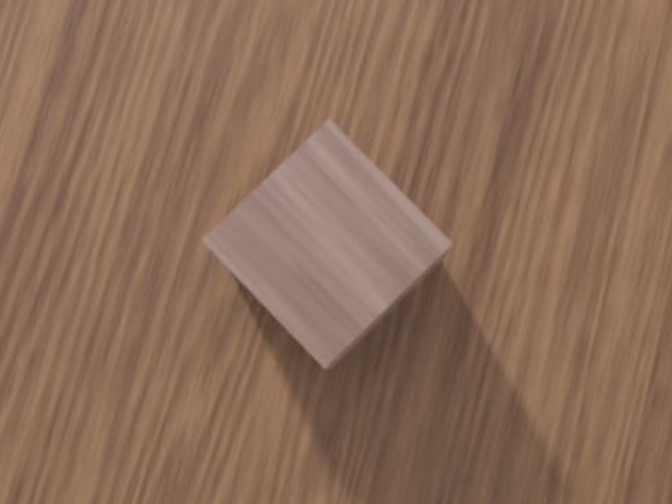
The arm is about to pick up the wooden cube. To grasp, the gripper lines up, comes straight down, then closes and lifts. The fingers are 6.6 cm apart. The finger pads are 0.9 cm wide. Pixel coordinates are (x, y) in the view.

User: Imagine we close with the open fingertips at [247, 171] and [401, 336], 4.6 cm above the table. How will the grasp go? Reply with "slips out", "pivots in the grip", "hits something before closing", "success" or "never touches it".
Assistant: success
